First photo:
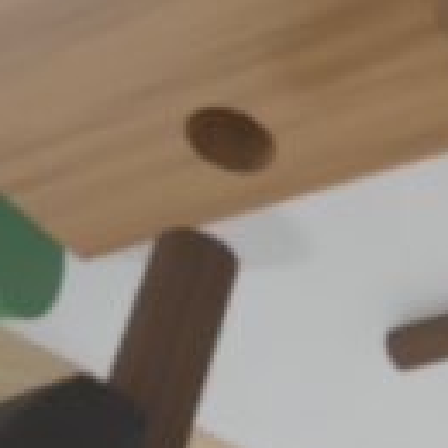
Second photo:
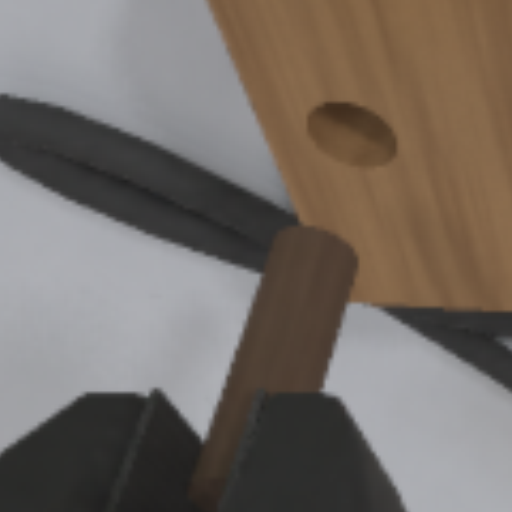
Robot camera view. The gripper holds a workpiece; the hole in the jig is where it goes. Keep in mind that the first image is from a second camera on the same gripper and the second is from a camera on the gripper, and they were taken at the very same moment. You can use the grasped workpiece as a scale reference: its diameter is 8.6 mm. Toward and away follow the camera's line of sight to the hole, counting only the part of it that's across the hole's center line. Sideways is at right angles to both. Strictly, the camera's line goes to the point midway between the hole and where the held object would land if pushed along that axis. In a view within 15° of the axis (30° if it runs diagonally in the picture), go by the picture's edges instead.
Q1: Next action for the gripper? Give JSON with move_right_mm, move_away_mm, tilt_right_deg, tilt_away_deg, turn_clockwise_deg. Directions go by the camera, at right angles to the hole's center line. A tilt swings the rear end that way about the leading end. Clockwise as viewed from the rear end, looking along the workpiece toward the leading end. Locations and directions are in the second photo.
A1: {"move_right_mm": -0.2, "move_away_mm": -0.4, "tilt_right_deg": 0, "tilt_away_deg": 0, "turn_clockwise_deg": 0}
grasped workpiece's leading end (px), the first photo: (197, 256)
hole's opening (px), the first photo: (231, 141)
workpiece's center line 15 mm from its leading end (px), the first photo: (161, 369)
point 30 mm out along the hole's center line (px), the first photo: (164, 349)
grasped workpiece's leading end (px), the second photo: (316, 253)
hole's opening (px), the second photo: (352, 135)
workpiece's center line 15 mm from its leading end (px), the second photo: (281, 365)
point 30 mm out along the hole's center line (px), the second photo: (286, 341)
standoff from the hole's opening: 17.7 mm
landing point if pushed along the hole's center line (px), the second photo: (353, 138)
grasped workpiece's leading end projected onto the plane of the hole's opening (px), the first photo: (233, 140)
